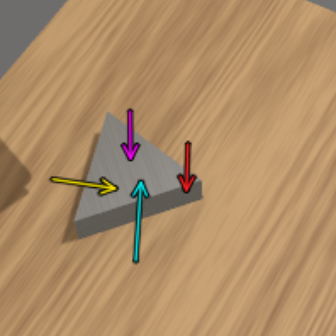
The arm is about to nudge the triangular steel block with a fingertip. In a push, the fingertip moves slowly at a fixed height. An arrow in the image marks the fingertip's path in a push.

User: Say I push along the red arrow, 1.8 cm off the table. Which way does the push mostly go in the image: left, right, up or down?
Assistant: down

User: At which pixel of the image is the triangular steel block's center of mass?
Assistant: [129, 179]

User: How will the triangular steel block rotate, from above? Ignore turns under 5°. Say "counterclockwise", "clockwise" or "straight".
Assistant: clockwise
